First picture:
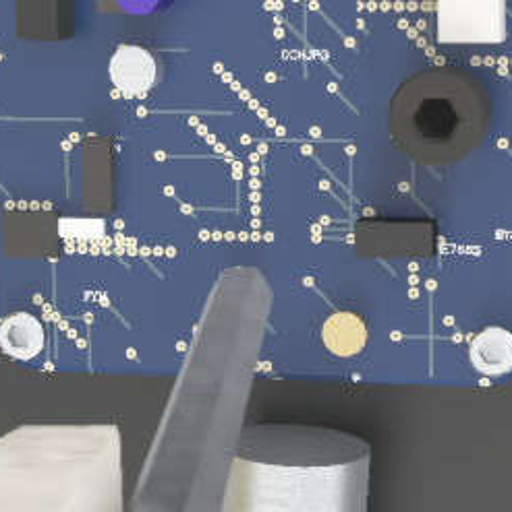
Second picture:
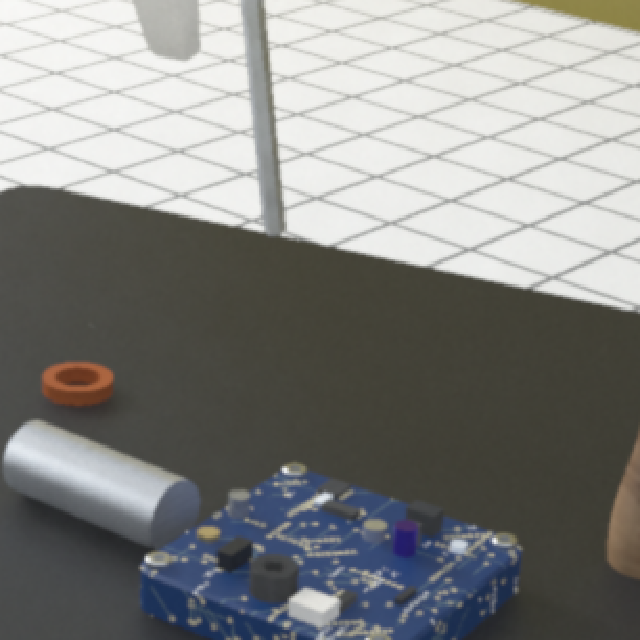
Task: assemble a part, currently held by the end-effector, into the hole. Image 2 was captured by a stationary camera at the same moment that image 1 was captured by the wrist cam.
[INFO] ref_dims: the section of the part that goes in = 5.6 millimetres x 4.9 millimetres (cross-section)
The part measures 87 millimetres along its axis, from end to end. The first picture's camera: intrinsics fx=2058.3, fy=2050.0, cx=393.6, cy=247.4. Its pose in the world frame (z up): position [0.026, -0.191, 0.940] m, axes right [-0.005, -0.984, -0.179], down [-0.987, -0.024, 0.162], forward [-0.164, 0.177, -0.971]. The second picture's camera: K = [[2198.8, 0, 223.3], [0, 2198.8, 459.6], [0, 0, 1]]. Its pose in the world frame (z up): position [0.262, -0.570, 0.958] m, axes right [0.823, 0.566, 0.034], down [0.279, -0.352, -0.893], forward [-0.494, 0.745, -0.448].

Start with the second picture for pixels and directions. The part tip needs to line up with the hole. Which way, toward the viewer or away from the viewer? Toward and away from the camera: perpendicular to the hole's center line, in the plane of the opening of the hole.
Toward
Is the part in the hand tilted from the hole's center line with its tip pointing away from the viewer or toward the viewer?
Away
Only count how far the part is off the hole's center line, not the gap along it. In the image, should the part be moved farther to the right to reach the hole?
Yes
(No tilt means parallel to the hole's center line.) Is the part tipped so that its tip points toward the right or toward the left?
Its tip points toward the right.
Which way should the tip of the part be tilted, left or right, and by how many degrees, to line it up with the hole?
Left, 8 degrees
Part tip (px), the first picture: [241, 293]
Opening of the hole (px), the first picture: [435, 119]
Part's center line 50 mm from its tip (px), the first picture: [186, 470]
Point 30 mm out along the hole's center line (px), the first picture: [393, 145]
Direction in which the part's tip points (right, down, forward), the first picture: [0.00, -0.20, 0.98]
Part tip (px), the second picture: [275, 231]
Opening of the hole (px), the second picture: [274, 565]
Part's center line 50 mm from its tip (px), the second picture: [255, 39]
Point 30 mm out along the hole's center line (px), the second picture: [280, 461]
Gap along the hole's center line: 89.5 mm
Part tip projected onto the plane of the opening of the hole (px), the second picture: [260, 553]
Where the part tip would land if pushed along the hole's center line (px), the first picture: [414, 167]
